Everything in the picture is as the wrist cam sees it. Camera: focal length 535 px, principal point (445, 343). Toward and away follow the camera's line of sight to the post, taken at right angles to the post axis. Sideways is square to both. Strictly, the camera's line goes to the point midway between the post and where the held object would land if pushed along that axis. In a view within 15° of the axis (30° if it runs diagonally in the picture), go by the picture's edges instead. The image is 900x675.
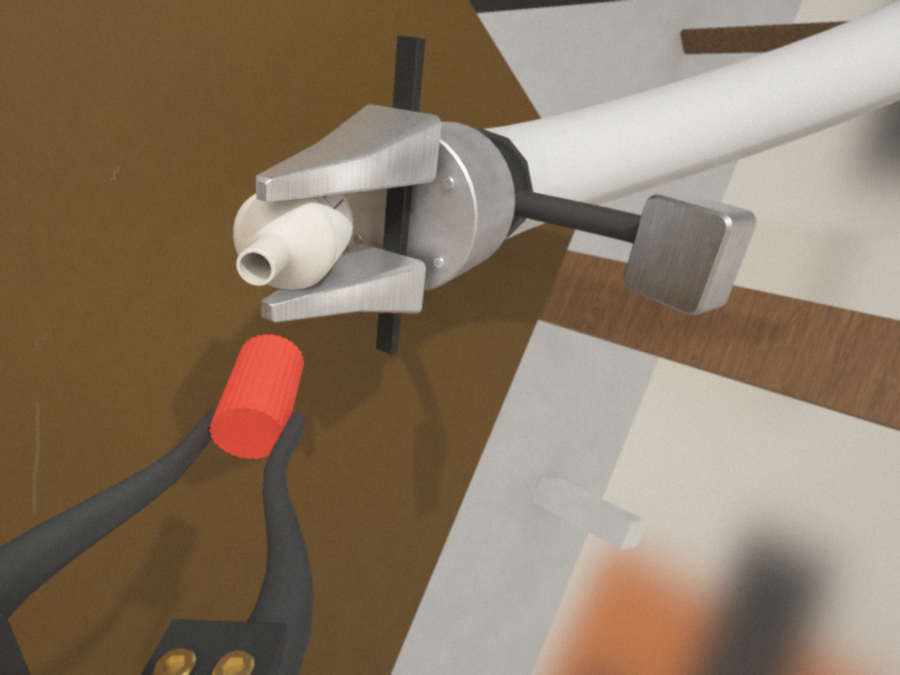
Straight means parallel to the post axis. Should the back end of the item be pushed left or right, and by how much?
Left, 10.8°
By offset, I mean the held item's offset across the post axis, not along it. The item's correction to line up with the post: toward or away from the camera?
Toward
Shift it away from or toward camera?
Toward
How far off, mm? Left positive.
-21 mm
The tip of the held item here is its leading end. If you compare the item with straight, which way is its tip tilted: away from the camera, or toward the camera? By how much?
Toward the camera, 3.4 degrees
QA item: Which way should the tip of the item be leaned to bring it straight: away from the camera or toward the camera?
The tip should be leaned 3.4° away from the camera.
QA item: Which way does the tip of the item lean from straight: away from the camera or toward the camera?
The tip leans 3.4° toward the camera.
